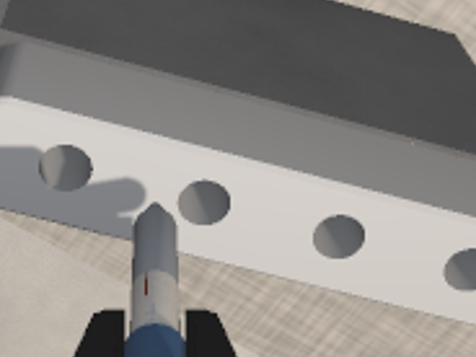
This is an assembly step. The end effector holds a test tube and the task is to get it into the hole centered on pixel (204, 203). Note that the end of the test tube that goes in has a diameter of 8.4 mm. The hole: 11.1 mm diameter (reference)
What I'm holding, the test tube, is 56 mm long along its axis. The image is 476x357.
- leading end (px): (155, 206)
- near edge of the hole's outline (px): (203, 180)
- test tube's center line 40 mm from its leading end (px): (155, 337)
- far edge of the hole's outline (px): (204, 225)
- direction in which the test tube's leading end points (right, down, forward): [0.00, -0.33, 0.94]

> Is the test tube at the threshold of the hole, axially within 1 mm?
no
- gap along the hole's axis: 6.5 mm
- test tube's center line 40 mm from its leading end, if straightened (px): (155, 345)
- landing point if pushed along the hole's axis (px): (155, 188)

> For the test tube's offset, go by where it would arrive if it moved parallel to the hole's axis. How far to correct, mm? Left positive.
-10.0 mm

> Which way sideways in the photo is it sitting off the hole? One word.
left

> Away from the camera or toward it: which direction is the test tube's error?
Toward the camera.

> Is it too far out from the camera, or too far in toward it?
Too far in toward the camera, 3.9 mm.
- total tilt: 2 degrees
